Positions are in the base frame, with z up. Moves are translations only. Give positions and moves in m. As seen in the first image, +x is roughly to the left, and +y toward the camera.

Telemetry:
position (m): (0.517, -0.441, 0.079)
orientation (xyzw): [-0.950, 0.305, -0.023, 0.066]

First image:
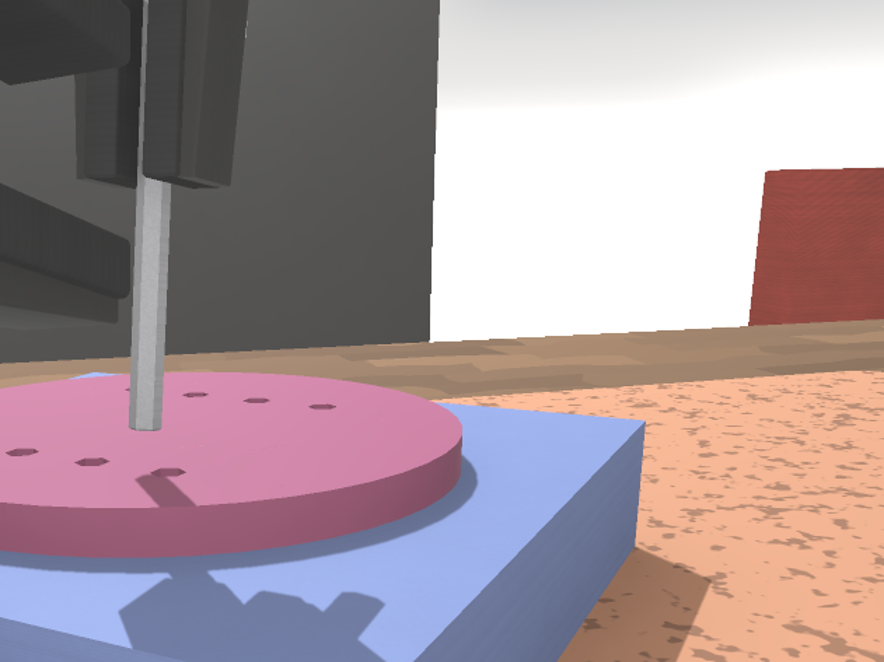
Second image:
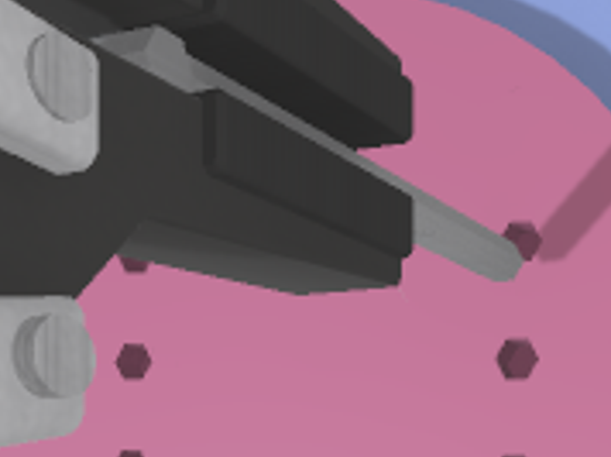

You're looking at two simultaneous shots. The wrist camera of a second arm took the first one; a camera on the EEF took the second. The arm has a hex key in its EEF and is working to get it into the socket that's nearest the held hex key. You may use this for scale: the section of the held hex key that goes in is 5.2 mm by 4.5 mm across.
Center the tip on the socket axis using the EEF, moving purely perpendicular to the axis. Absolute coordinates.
(0.514, -0.438, 0.079)
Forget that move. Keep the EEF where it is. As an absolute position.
(0.517, -0.441, 0.079)
